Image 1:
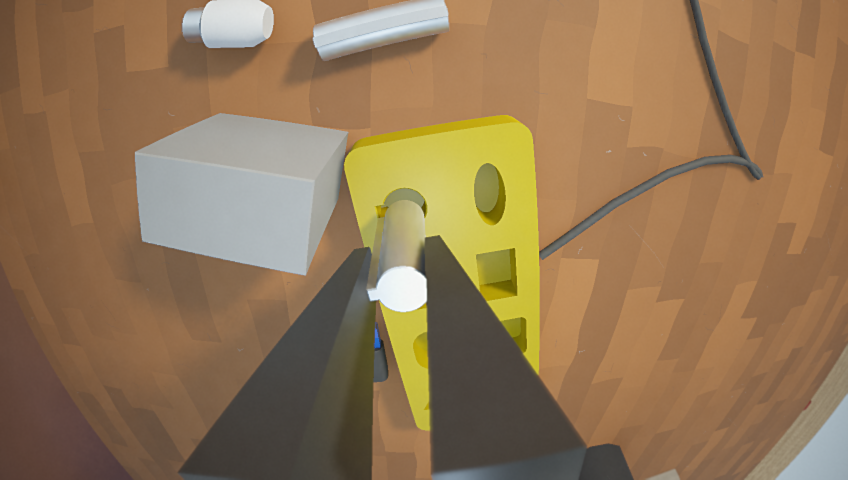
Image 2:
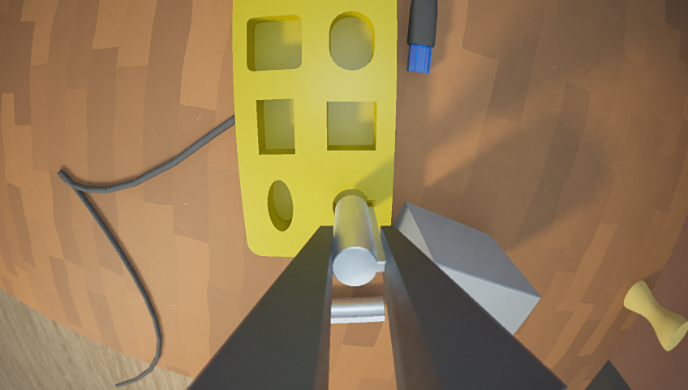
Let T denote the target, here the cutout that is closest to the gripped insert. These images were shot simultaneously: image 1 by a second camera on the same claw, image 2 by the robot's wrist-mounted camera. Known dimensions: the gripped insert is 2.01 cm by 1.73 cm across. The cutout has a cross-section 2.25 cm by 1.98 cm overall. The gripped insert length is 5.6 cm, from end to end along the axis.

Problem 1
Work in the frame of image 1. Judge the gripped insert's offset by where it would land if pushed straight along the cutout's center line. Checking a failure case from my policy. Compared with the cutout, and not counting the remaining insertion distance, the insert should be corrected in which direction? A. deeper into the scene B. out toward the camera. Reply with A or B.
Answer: B

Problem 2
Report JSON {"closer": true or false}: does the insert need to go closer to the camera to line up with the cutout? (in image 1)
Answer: {"closer": true}

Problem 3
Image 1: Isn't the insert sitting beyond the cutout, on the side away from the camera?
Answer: Yes
